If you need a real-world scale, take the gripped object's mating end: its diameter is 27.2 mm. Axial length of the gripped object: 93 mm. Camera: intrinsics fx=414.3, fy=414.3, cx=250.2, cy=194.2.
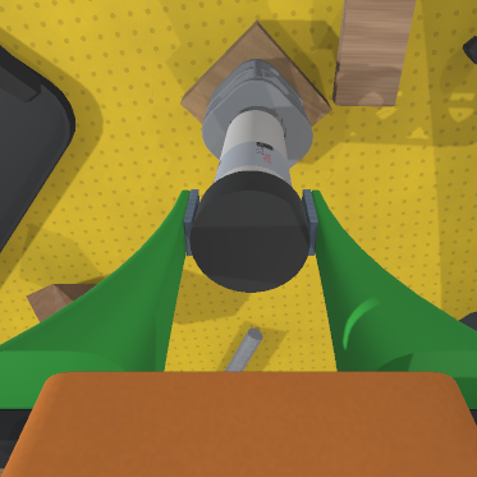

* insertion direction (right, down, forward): [0.00, -0.50, 0.87]
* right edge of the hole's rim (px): (285,132)

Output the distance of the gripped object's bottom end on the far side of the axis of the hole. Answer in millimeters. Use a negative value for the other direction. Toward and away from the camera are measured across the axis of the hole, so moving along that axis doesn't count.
0
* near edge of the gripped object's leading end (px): (254,112)
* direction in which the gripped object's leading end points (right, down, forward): [0.03, -0.44, 0.90]

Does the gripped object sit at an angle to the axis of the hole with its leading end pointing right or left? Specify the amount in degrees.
1° right

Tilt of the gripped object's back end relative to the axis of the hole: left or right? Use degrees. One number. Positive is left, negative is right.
1
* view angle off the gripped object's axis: 18°
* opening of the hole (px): (256,133)
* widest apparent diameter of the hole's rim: 58 px
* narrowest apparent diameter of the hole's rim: 54 px
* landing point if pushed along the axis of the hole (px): (255,133)

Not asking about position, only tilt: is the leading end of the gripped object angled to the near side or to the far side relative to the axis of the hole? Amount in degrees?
4° to the far side

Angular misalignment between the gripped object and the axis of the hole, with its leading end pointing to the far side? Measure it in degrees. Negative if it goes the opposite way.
4
